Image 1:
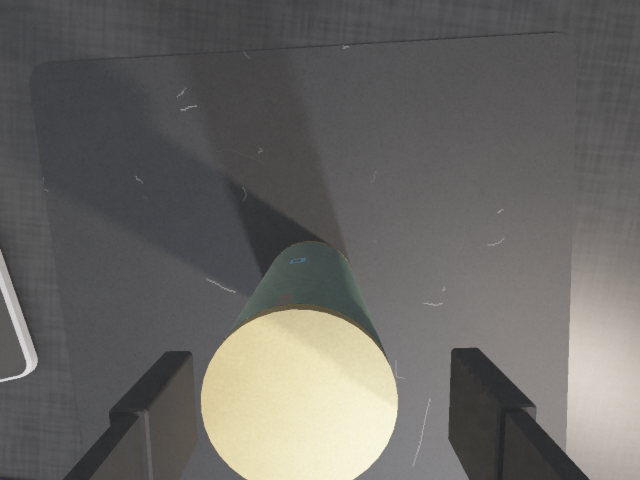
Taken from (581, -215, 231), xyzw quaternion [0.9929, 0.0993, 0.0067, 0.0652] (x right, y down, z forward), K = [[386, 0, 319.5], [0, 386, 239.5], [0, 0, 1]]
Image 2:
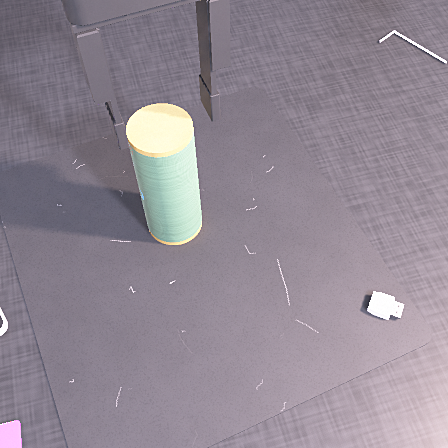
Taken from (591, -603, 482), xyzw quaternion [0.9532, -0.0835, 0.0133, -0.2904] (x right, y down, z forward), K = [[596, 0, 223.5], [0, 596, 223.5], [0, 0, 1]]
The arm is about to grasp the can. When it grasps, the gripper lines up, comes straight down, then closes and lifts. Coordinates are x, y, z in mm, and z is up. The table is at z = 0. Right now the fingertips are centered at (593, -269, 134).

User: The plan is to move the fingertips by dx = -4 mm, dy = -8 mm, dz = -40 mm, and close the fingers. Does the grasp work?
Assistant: Yes.

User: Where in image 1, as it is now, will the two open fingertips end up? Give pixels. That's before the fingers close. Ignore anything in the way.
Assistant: (214, 358) and (397, 356)

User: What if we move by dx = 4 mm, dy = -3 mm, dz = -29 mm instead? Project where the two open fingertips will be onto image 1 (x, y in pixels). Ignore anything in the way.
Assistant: (233, 362) and (430, 359)

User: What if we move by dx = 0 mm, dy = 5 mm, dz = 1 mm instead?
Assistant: (197, 381) and (455, 378)
